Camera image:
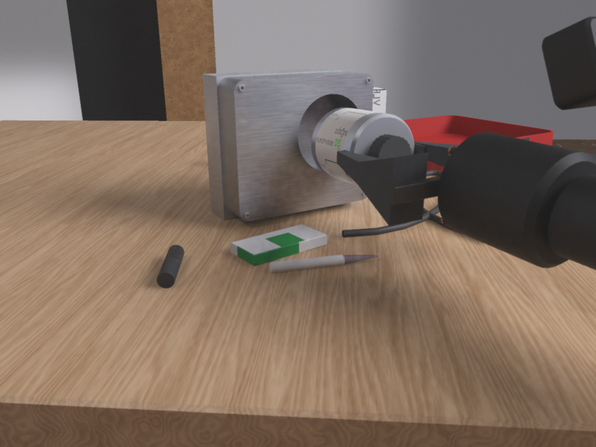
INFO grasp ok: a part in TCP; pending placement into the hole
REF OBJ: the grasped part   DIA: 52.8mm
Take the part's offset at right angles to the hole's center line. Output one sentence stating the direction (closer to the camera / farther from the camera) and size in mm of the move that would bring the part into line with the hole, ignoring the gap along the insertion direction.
Move it 1 mm closer to the camera.

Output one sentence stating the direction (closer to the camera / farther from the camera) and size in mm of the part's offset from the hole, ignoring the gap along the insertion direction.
The part is 1 mm farther from the camera.

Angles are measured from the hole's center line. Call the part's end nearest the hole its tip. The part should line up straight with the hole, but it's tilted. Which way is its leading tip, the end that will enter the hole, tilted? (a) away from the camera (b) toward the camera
a

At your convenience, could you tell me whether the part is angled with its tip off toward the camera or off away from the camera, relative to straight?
Away

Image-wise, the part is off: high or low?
Low

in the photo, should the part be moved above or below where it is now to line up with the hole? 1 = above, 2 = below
1

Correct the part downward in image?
No
